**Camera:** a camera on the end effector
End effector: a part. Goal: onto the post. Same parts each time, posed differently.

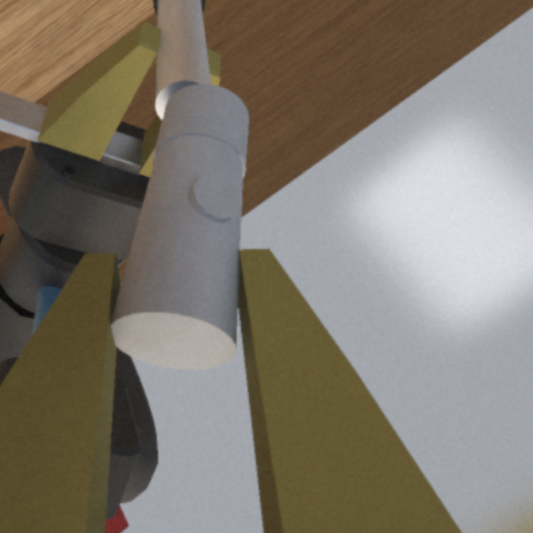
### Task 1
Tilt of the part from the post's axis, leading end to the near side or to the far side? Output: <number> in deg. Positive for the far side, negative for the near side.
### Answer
-4.6
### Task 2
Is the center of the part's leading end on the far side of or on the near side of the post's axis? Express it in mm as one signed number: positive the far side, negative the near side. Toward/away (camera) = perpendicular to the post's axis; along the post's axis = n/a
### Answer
1.4
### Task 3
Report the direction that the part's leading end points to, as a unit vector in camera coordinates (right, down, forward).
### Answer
[0.13, -0.72, 0.68]

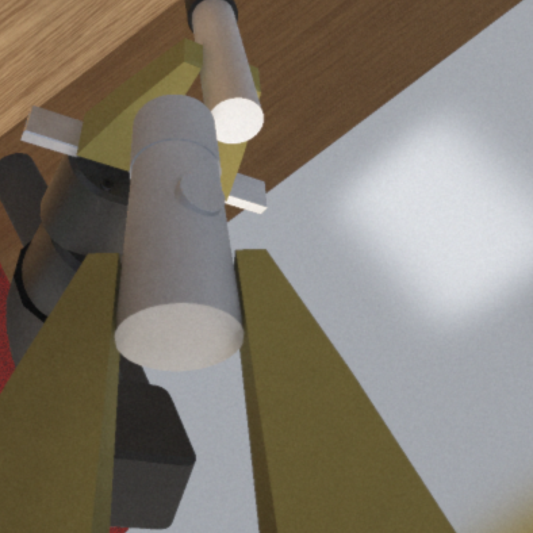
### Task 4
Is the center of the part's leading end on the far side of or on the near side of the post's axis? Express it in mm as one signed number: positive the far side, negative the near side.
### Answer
-2.6
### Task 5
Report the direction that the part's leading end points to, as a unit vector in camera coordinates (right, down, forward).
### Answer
[-0.03, -0.66, 0.75]

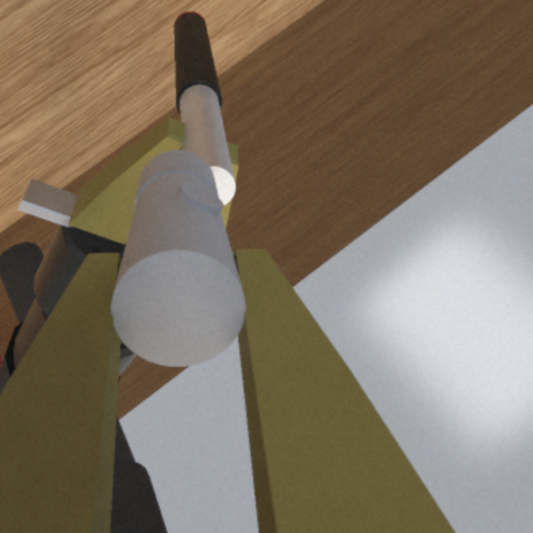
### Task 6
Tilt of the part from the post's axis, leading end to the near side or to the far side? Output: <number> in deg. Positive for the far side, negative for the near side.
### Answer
12.9
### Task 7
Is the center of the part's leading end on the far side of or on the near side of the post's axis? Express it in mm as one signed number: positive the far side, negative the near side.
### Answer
-4.0
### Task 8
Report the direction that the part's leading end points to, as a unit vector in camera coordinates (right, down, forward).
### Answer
[-0.02, -0.30, 0.95]

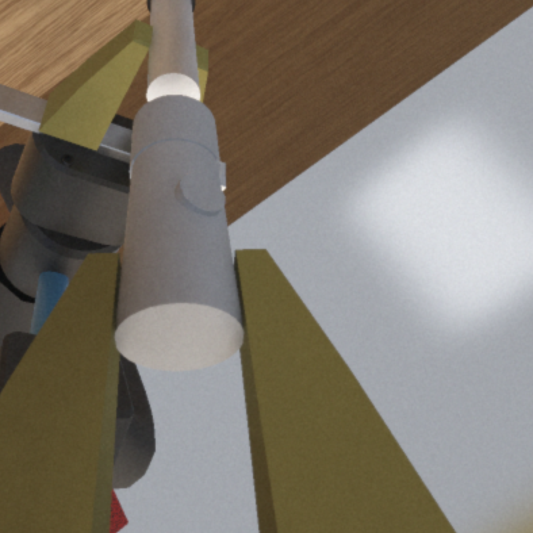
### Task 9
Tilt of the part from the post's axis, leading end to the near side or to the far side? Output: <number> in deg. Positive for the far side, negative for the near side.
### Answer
0.0
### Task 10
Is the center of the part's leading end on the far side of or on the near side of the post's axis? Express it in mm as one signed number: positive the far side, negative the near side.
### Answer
0.0
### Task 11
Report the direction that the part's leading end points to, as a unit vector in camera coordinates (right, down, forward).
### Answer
[-0.03, -0.66, 0.75]

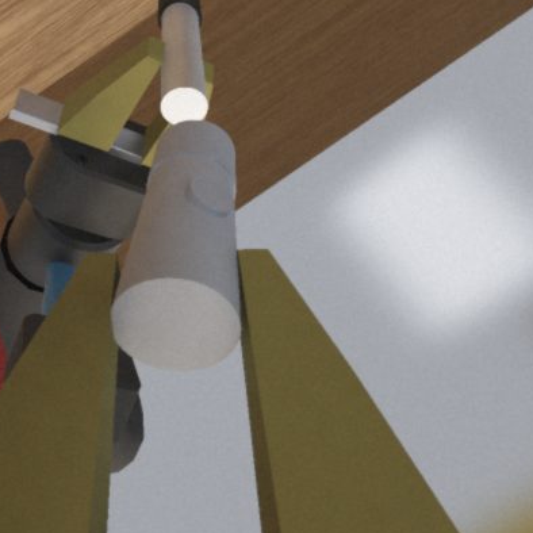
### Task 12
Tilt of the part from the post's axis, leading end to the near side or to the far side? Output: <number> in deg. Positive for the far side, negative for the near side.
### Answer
11.8
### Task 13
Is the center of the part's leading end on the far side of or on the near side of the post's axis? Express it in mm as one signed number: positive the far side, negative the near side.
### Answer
-5.6
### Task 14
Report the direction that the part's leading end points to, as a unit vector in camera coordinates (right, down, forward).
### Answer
[0.08, -0.50, 0.86]

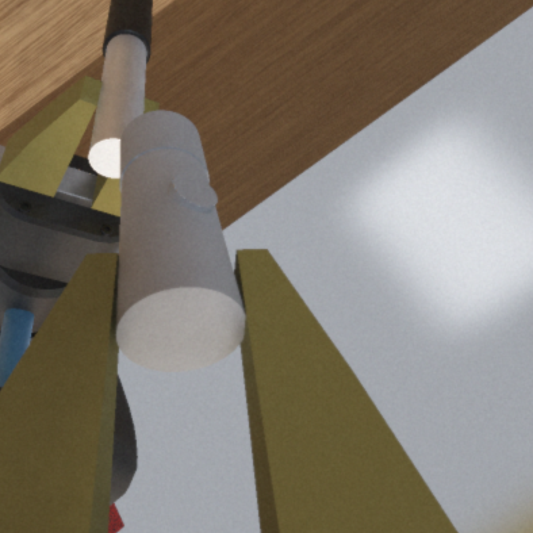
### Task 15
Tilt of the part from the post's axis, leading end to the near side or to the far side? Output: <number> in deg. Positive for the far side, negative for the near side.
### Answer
7.5
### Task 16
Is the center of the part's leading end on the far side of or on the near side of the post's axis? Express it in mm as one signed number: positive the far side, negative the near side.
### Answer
-11.3
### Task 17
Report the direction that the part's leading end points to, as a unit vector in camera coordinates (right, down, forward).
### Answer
[-0.10, -0.56, 0.82]
